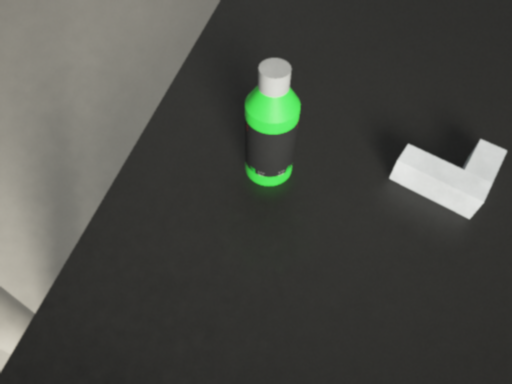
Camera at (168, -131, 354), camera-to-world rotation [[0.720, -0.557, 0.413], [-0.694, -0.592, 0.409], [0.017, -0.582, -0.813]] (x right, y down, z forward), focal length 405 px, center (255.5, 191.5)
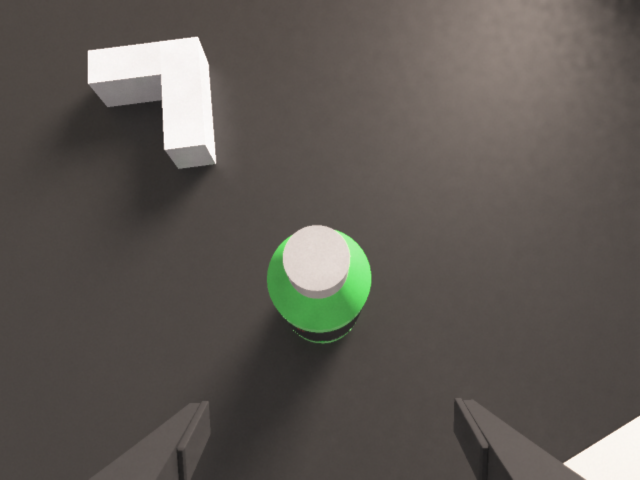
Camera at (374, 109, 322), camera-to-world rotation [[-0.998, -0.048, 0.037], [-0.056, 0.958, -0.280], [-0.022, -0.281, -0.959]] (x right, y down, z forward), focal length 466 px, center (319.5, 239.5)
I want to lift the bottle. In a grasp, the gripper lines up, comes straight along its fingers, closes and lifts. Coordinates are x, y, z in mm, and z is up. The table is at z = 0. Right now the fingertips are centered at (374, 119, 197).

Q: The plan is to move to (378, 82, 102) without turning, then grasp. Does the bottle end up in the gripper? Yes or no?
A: No
